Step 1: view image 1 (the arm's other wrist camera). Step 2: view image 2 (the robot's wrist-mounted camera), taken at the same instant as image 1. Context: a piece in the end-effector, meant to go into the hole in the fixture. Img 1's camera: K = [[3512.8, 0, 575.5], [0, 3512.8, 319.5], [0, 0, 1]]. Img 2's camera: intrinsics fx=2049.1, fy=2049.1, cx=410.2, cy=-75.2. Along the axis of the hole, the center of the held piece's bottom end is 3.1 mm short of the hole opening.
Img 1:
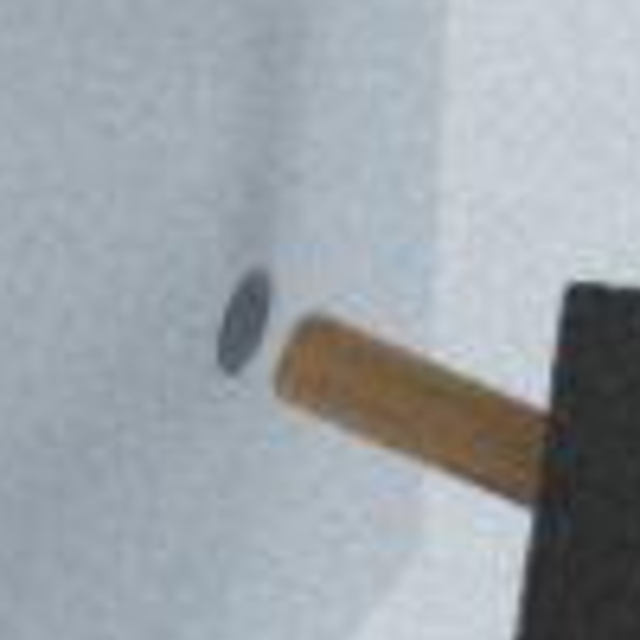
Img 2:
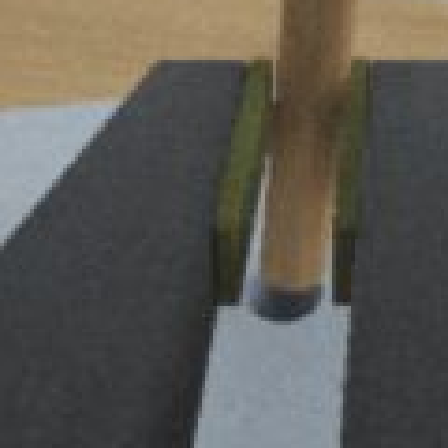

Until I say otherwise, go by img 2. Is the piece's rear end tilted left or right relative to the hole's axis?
Right
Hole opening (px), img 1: [245, 321]
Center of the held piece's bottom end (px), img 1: [293, 353]
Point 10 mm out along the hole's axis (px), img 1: [414, 378]
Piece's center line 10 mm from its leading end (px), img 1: [461, 427]
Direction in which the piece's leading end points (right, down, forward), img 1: [-0.89, -0.38, 0.23]
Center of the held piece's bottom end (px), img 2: [292, 268]
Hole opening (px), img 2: [283, 291]
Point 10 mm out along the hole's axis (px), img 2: [278, 204]
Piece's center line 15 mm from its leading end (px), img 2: [306, 131]
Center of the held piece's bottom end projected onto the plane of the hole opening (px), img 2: [293, 294]
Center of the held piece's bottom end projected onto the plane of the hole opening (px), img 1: [242, 335]
